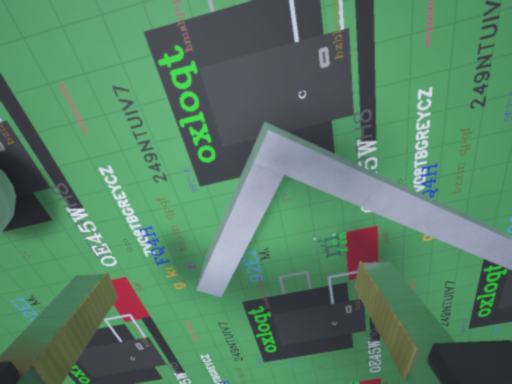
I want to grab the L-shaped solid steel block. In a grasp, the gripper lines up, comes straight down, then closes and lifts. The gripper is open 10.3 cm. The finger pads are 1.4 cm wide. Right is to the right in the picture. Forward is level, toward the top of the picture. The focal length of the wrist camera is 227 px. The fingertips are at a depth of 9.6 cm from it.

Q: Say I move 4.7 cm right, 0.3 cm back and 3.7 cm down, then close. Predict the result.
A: A finger hits the L-shaped solid steel block on the way in.

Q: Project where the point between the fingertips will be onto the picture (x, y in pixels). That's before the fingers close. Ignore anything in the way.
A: [320, 234]

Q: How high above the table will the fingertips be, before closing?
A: 1.5 cm

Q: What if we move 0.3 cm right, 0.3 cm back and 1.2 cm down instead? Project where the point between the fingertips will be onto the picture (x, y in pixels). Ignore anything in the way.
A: [242, 264]

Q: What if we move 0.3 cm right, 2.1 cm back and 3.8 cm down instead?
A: [245, 258]

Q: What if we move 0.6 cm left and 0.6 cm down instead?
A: [223, 269]
